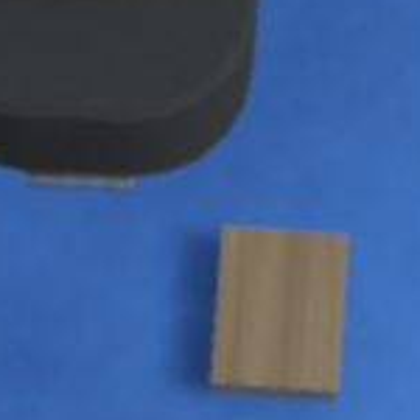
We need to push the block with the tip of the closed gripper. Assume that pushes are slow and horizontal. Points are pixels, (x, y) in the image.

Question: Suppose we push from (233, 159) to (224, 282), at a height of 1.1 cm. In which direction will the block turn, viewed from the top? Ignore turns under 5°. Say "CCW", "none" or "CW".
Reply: CCW
